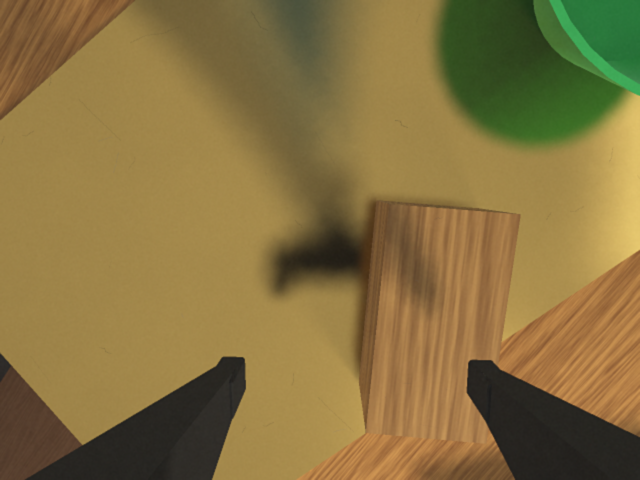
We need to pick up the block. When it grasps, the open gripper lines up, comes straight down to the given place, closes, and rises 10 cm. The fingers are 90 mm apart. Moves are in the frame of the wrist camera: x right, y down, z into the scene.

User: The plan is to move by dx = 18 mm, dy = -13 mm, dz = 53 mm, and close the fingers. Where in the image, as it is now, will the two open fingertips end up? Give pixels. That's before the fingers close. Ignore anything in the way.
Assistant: [296, 315] and [461, 317]

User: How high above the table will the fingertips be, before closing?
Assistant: 13 mm

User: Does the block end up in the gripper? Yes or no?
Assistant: No
